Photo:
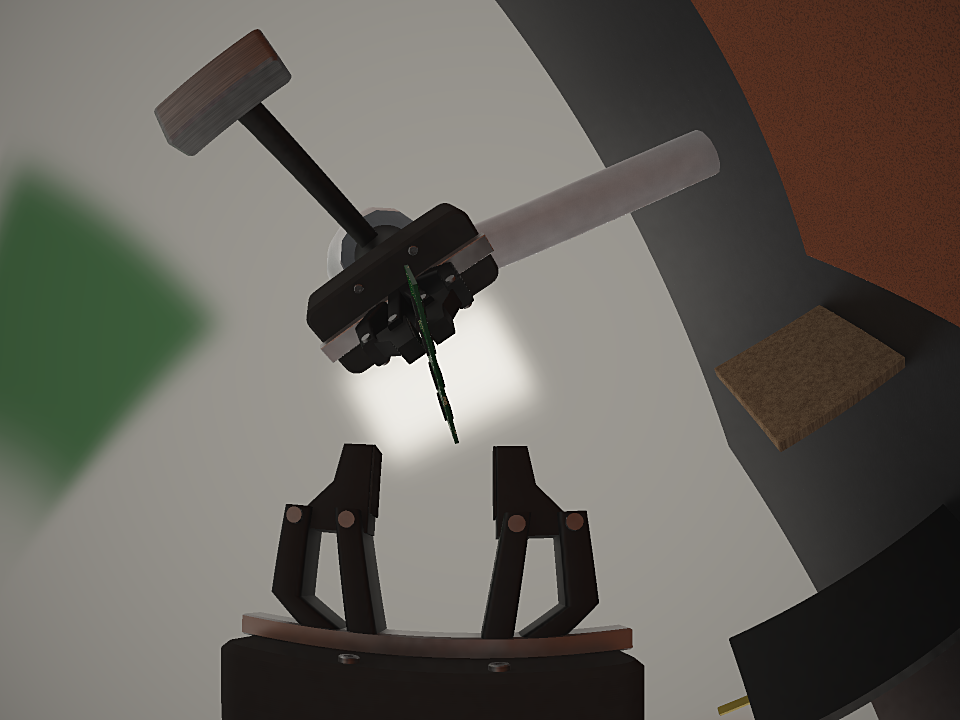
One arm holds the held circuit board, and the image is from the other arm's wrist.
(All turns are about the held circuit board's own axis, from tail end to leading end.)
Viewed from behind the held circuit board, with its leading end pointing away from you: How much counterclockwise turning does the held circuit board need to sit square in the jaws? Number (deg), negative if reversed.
-20
